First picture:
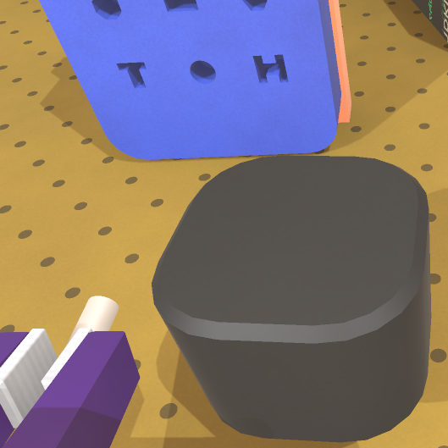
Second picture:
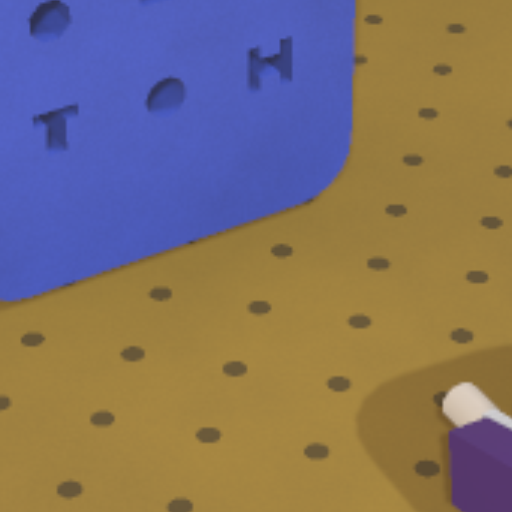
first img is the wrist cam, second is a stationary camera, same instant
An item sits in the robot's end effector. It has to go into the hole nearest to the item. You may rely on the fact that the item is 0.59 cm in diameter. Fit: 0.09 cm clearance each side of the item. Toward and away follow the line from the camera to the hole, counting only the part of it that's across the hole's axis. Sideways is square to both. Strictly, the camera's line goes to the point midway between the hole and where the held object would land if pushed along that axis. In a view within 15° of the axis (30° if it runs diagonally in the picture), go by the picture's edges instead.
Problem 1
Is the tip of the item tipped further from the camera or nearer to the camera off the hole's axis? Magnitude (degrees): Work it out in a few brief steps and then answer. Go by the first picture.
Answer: If it were straight, the item would be seen about 56° from end-on
It's seen about 58° from end-on
Its back end leans 58 - 56 = 2° further from the camera, so its tip points nearer to the camera
Final answer: nearer, 2°
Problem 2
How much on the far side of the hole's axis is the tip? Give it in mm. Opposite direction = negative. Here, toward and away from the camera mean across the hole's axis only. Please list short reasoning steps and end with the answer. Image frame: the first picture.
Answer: The first picture: tip at [103, 304], hole at [202, 72]
The second picture: tip at [459, 399], hole at [166, 97]
Let g be the gap along the axis, d the offset away from the first picture's camera, and s the offset to the right in the first picture
s ≈ 2.4 mm
In the first picture it looks 51.7 mm out along the axis: 0.54 g + 0.84 d - 0.01 s = 51.7
In the second picture it looks 4.6 mm across the axis (down is positive): 0.97 d - 0.24 s = 4.6
Solving: g = 87.5 mm, d = 5.3 mm
Final answer: 5.3
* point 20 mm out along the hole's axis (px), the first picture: [186, 107]
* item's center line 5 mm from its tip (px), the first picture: [94, 324]
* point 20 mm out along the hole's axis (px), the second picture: [226, 150]
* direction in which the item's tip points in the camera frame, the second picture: [-0.50, -0.50, 0.71]
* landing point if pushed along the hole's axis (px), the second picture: [159, 128]
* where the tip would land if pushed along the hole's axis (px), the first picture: [204, 89]
